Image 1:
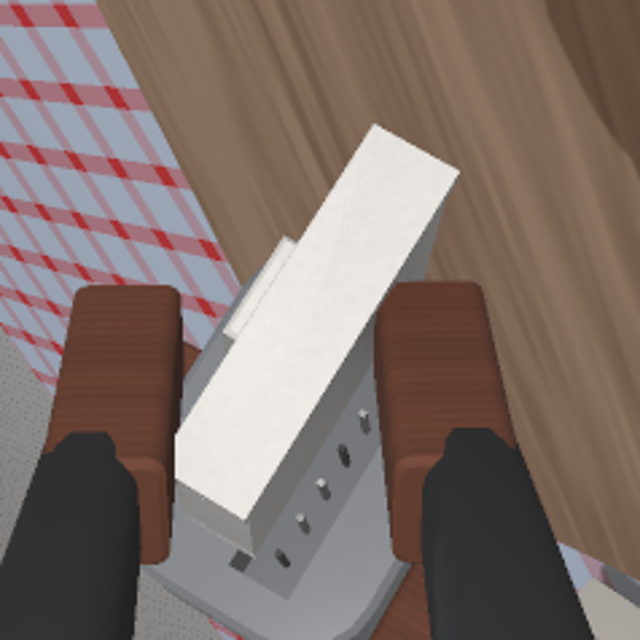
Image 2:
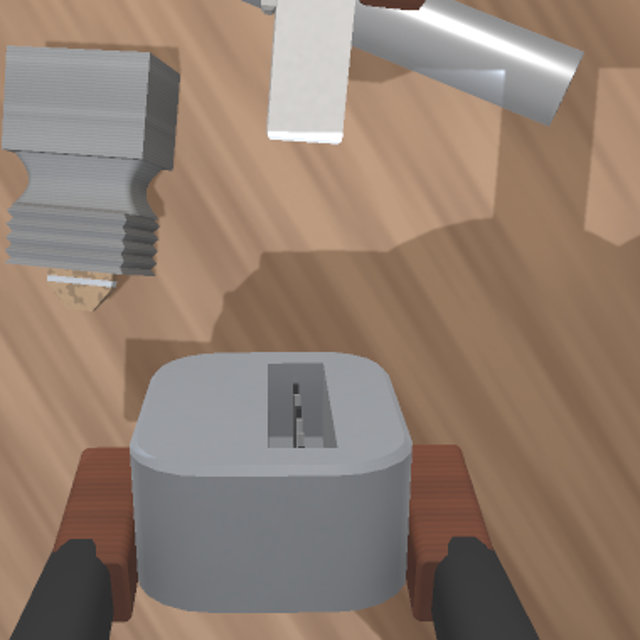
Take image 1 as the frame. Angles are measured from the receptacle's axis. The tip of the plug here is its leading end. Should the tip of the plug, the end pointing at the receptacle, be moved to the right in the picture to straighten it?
Yes
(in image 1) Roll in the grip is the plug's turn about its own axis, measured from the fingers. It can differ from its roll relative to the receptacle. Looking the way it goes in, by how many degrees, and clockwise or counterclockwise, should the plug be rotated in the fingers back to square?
It should be rotated 32° counterclockwise back to square.
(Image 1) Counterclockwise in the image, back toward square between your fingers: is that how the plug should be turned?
Yes
